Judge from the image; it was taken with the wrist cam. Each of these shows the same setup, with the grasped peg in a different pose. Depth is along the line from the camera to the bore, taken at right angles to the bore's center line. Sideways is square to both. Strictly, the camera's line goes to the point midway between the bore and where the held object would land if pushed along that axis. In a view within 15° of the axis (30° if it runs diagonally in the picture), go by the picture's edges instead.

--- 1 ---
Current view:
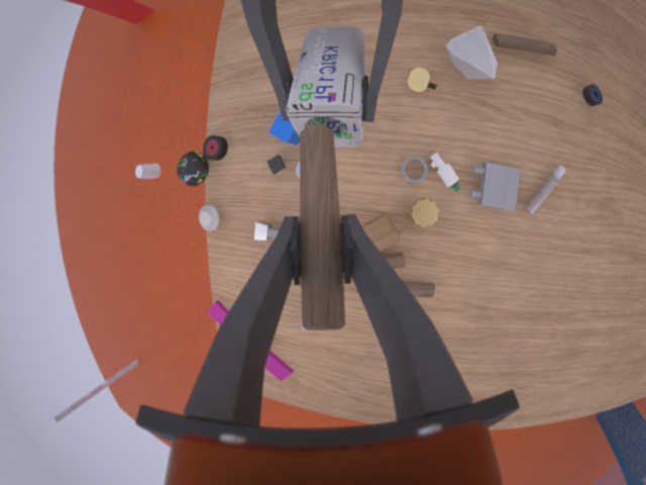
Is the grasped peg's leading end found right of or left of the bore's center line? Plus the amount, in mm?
4.6 mm left
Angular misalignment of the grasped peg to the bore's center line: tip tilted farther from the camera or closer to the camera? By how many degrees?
9.4° farther

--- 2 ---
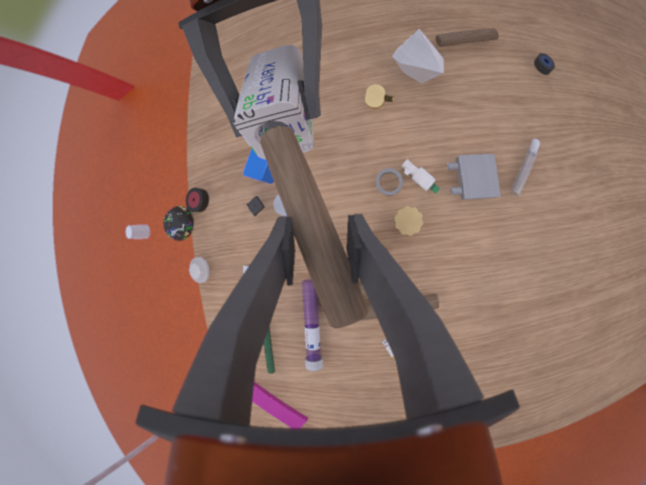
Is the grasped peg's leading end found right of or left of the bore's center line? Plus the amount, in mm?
0.8 mm right
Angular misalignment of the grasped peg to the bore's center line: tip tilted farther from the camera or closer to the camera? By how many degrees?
4.6° closer

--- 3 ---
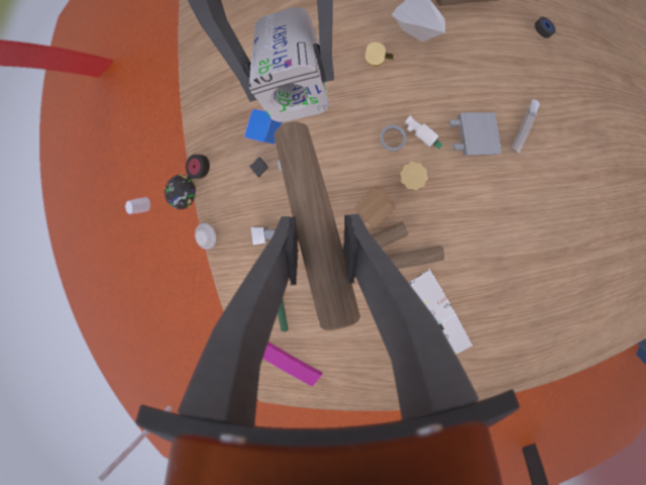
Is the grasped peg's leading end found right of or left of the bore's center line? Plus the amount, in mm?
1.2 mm left
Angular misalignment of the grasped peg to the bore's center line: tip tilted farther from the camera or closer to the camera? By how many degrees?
0.6° farther

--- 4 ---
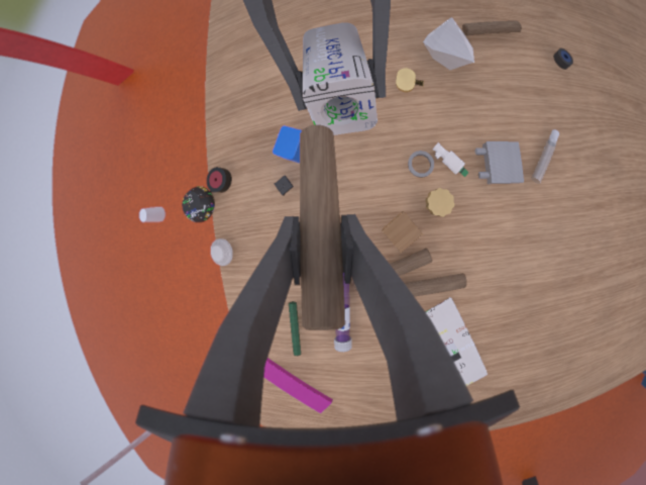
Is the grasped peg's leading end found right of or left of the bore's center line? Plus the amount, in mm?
15.0 mm left
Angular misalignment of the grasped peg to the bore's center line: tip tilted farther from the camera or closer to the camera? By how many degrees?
0.0°

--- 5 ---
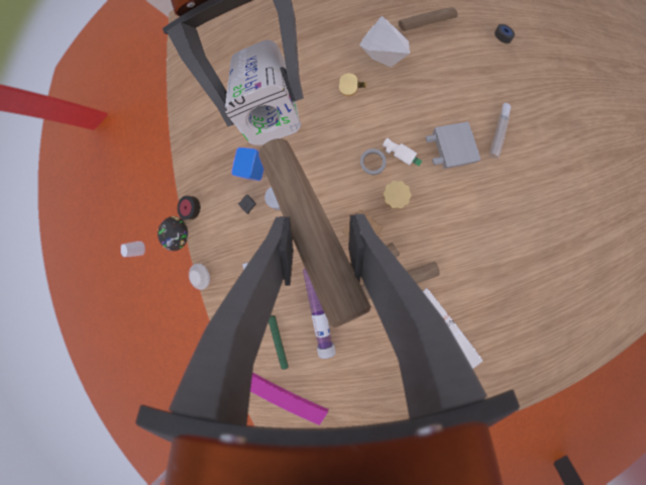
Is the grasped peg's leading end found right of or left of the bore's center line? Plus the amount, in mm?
4.0 mm right
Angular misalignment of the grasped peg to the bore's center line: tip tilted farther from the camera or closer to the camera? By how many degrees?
4.1° farther

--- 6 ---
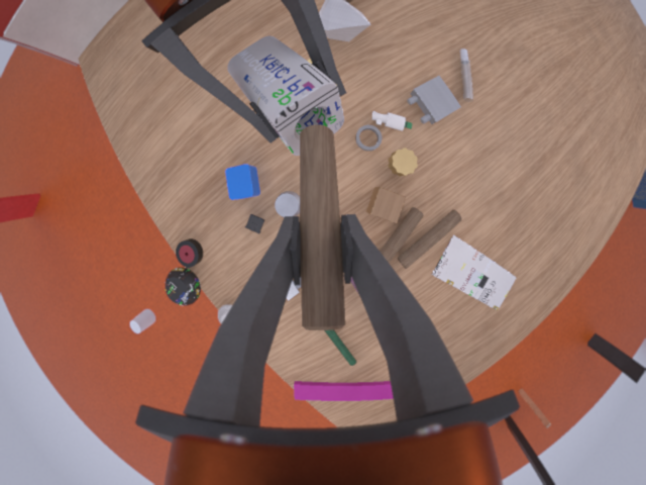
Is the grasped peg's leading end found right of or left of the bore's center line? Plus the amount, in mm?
2.3 mm left

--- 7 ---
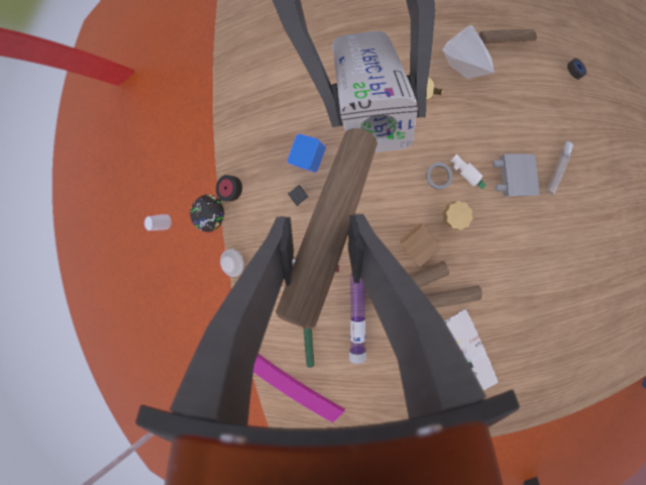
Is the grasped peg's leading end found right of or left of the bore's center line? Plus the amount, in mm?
10.7 mm left

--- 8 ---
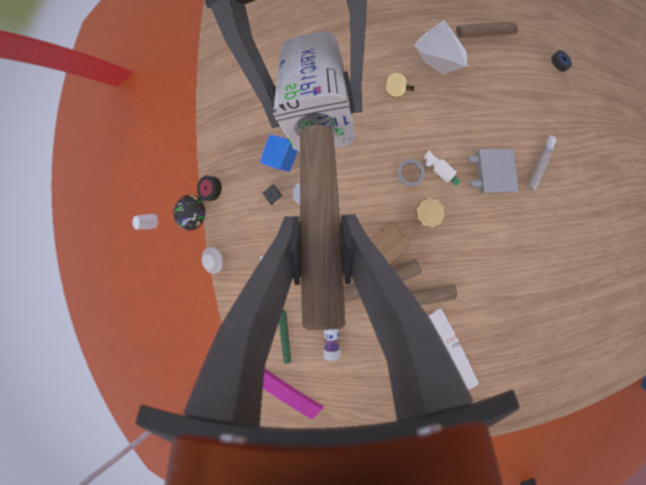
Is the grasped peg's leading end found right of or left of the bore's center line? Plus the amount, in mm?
0.0 mm
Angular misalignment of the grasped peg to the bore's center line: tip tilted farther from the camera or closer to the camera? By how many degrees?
0.0°
